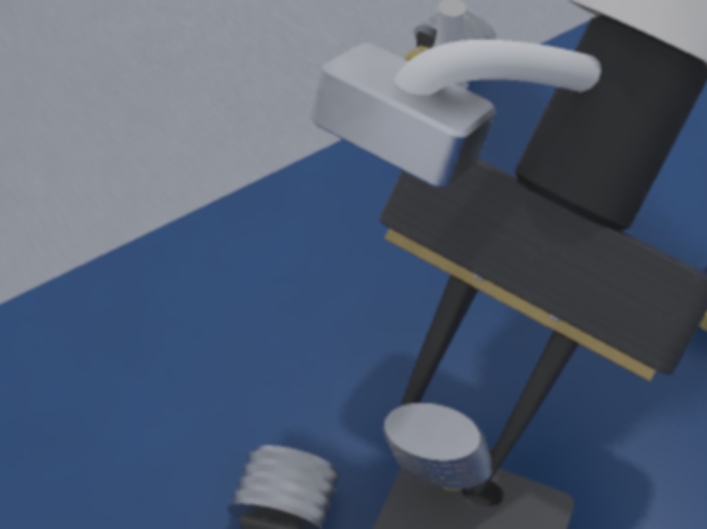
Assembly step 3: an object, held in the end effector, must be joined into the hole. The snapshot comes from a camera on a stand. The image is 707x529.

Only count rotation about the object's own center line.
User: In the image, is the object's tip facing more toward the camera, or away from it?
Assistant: Away

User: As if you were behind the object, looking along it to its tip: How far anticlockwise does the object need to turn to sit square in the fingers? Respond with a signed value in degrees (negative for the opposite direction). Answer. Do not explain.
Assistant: -13

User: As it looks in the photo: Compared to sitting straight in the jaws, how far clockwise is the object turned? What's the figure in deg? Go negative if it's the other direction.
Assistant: -13

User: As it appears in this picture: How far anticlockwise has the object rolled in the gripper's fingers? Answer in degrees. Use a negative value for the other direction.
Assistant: 13
